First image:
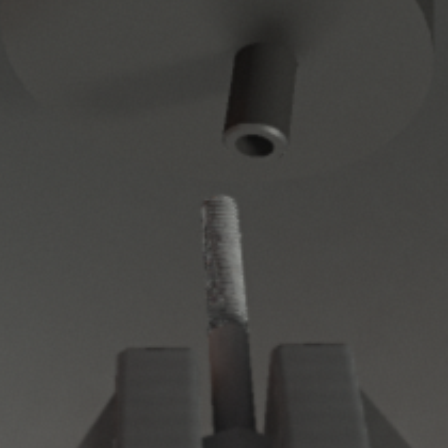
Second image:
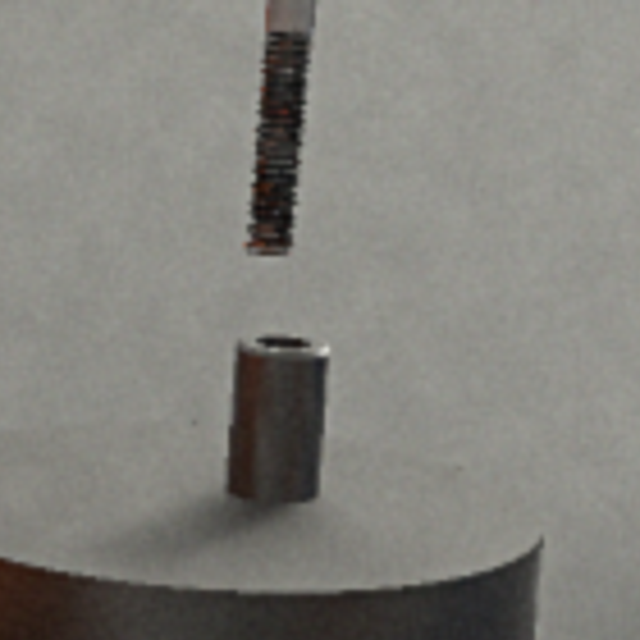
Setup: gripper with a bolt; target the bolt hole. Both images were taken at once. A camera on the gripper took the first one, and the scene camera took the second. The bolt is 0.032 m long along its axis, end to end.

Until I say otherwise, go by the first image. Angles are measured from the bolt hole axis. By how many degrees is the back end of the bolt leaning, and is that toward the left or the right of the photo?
9.3°, toward the right.
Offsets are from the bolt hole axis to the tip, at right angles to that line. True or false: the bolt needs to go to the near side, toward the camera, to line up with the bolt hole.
True
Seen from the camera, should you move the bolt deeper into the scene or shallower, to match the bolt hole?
Shallower
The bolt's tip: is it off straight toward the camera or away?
Away, by 12.5°.
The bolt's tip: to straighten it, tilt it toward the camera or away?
Toward, by 12.5°.
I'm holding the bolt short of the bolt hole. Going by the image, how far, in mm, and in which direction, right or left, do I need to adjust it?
3.0 mm, right
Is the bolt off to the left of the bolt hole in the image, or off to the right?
It's off to the left.
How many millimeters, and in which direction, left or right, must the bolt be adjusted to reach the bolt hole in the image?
3.0 mm, right
